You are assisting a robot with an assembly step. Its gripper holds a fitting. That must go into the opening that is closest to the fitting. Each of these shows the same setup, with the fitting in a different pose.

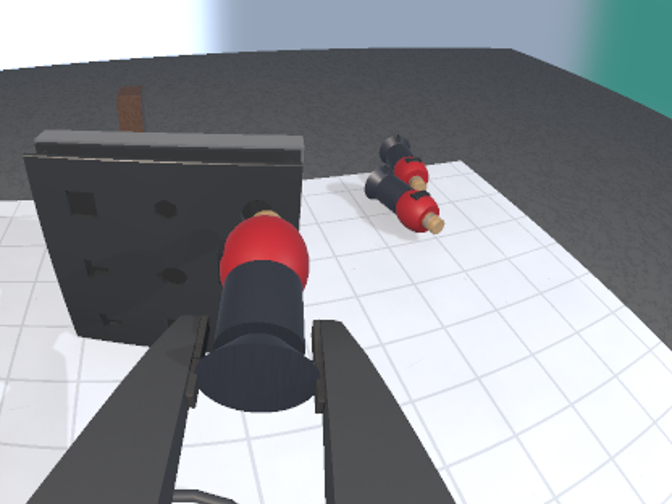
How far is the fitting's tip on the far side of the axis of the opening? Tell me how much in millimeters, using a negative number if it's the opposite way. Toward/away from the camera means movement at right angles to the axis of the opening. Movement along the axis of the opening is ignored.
-4
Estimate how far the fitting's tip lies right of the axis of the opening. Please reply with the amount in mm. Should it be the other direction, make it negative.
4
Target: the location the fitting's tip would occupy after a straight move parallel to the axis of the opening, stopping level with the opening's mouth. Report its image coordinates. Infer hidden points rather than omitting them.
[267, 207]
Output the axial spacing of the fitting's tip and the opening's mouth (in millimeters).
11 mm

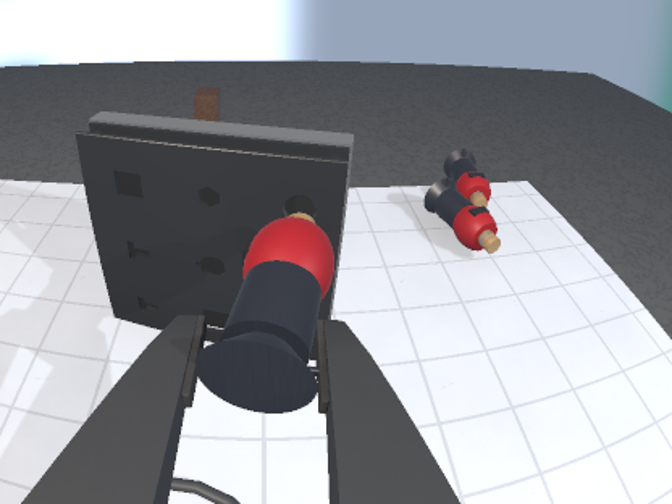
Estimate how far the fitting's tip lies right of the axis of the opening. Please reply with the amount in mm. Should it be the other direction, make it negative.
2
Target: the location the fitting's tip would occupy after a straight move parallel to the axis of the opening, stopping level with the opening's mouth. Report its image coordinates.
[304, 211]
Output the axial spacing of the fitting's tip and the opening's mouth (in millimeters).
10 mm

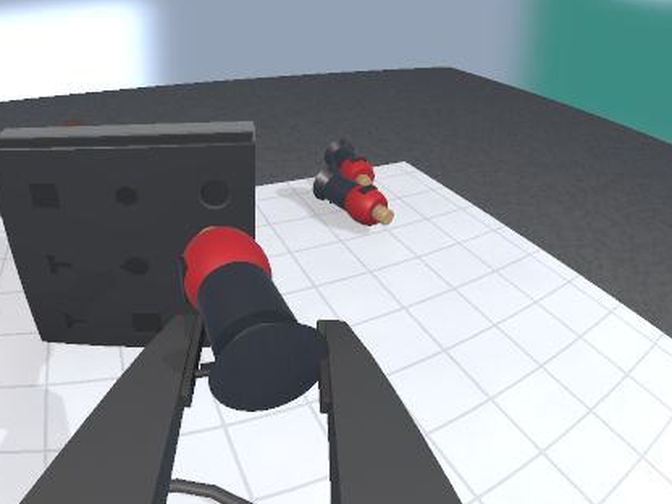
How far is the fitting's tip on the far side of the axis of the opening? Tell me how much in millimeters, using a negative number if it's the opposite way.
8
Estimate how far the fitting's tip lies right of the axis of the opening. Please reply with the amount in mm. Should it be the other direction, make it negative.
-2
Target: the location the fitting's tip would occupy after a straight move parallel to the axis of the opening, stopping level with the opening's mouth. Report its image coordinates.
[210, 210]
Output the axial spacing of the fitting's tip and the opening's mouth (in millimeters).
23 mm

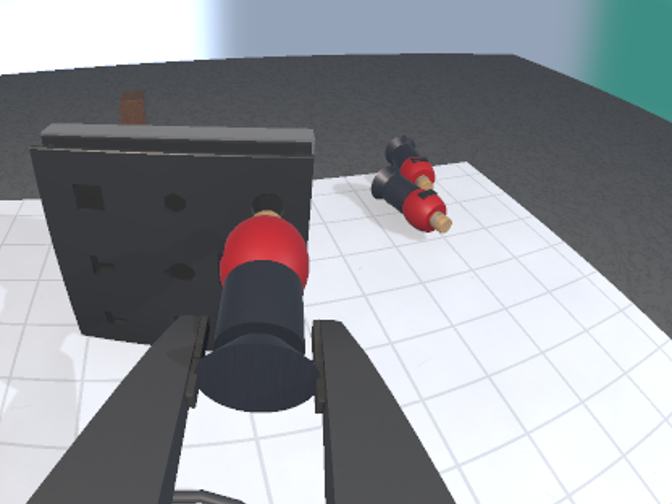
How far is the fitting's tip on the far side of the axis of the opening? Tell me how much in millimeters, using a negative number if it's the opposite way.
0
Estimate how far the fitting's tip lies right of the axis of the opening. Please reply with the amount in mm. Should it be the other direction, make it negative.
0
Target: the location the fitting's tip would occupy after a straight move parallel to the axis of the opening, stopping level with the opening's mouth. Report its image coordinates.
[267, 208]
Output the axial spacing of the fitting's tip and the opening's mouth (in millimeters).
11 mm

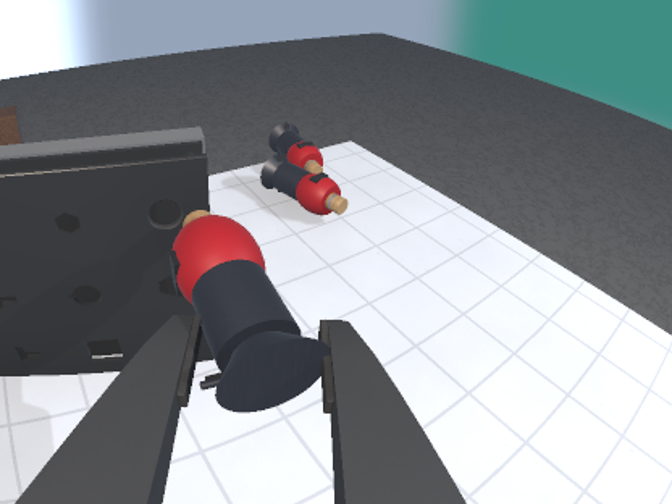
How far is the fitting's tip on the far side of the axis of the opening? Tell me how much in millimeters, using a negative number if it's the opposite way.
2
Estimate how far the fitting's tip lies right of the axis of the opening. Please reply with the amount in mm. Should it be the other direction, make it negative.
11
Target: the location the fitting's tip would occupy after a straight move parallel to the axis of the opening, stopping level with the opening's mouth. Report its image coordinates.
[196, 214]
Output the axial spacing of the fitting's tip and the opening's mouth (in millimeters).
6 mm

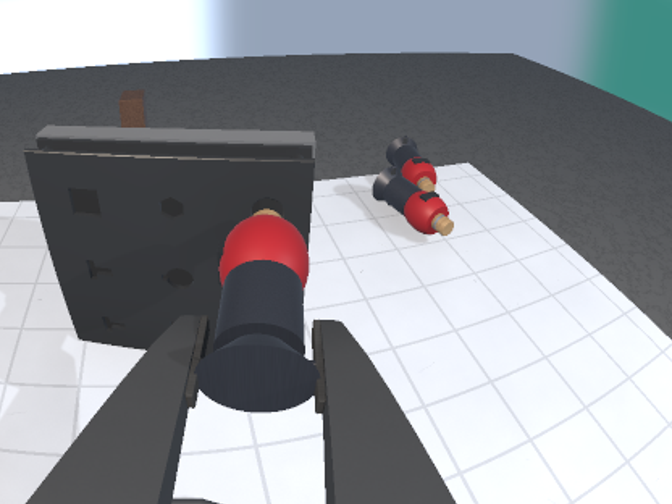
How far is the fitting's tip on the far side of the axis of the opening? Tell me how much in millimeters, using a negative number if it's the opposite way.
0
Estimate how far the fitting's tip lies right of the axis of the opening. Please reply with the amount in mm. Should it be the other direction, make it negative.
0
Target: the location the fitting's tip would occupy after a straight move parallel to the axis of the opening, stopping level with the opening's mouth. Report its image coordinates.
[267, 213]
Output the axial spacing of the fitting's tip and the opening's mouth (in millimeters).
6 mm
